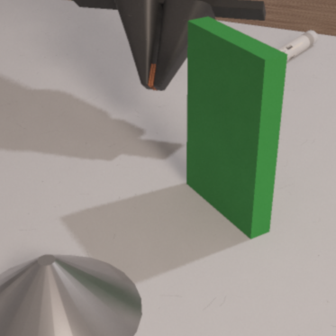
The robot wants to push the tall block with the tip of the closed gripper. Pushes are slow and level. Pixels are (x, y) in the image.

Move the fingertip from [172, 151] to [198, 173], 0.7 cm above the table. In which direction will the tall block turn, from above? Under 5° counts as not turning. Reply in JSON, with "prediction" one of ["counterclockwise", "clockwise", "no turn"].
{"prediction": "no turn"}
